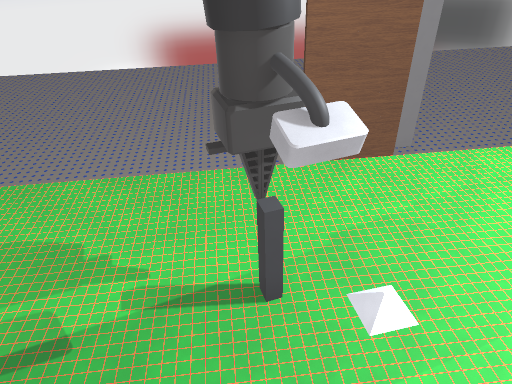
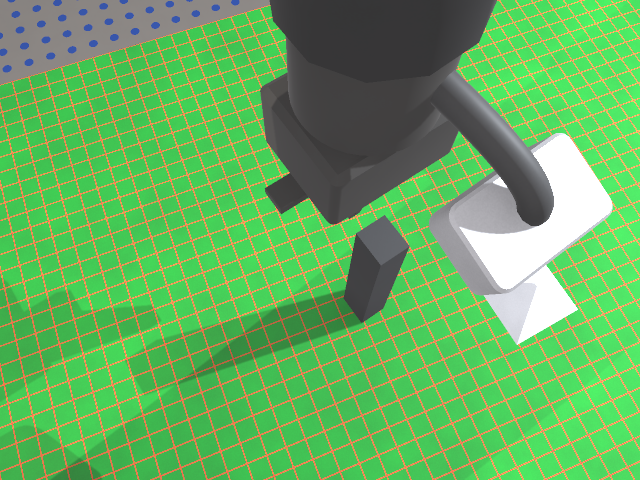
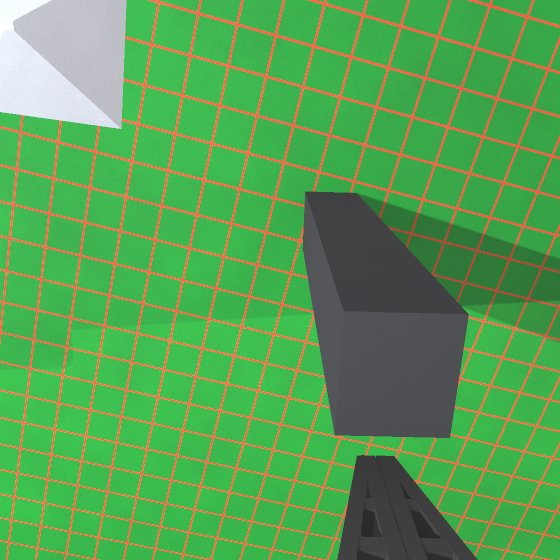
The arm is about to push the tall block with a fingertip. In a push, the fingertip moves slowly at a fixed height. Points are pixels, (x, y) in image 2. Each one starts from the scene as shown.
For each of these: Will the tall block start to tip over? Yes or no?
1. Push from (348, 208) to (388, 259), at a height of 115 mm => Yes
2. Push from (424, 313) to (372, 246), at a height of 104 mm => Yes
